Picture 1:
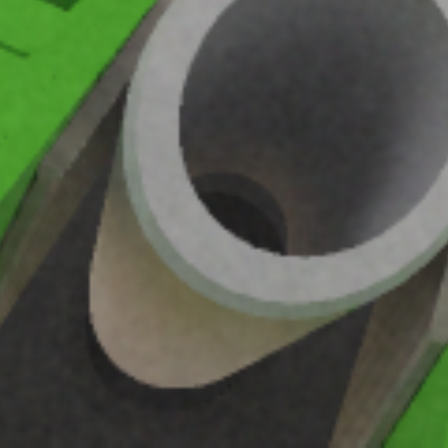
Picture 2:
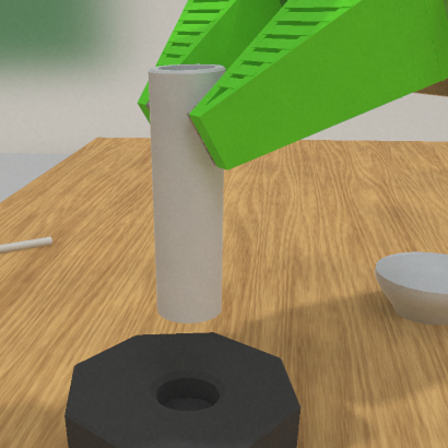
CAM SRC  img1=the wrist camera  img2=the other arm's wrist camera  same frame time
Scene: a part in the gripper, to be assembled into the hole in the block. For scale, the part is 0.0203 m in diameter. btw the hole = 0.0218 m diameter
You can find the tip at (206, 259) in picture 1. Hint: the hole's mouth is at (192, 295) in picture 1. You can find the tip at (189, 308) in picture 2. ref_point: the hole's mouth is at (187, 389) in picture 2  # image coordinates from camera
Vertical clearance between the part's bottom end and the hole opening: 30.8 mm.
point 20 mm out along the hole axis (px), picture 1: (208, 276)
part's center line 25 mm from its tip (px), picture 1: (236, 219)
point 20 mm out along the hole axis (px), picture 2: (187, 337)
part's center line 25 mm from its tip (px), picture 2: (188, 232)
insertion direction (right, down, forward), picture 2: [0.02, 0.88, 0.48]
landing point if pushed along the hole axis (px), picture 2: (189, 391)
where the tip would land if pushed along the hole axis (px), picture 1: (182, 290)
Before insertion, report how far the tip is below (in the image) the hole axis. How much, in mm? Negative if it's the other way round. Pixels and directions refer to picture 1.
-0.4
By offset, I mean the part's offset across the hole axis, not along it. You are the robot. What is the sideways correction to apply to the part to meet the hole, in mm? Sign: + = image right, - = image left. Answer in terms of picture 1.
+1.2 mm
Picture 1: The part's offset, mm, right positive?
-1.2 mm
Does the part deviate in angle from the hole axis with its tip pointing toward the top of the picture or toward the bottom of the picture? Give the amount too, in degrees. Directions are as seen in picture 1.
down, 1°
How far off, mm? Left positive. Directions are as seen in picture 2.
-0.6 mm
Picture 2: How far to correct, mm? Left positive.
0.6 mm
